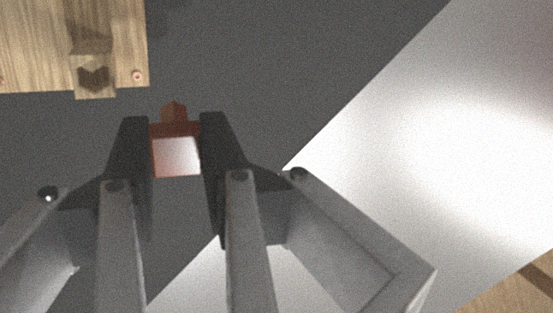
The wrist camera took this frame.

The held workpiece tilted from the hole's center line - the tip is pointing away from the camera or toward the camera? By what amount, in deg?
Toward, 5.4°
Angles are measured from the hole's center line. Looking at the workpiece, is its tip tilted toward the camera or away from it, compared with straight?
toward
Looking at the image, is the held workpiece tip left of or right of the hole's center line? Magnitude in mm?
Right, 30 mm
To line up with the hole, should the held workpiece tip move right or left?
Left
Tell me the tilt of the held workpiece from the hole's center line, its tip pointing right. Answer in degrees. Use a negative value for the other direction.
+5.2
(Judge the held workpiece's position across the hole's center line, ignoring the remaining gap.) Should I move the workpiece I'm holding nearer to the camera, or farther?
I should move it nearer.
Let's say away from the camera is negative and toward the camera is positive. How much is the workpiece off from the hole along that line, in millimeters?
-16 mm
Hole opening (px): (92, 76)
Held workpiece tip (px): (173, 113)
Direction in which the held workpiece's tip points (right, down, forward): [-0.14, -0.50, 0.85]
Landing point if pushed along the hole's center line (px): (172, 111)
